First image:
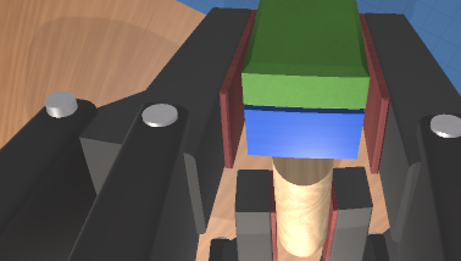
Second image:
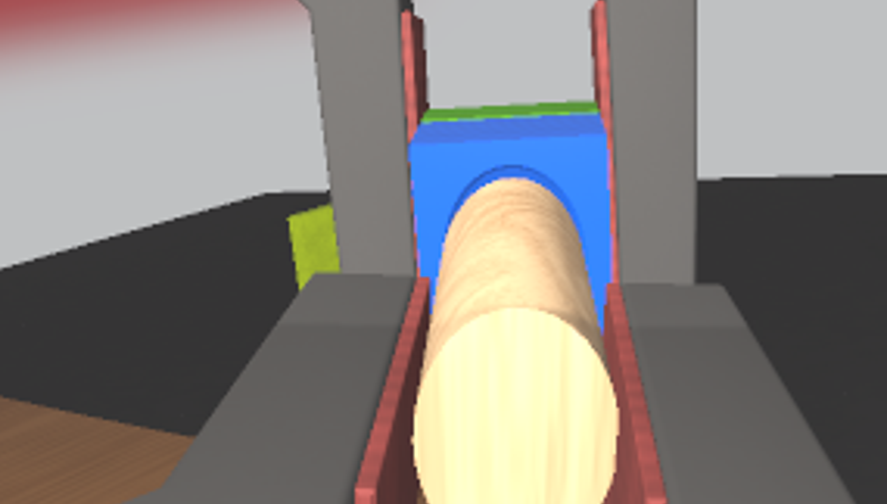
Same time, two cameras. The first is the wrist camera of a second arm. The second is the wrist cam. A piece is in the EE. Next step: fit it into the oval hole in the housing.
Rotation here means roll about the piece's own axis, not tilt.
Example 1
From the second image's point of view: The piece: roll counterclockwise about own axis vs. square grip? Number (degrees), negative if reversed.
0.9
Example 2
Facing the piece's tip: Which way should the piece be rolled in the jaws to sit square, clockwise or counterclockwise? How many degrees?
counterclockwise, 0.9 degrees
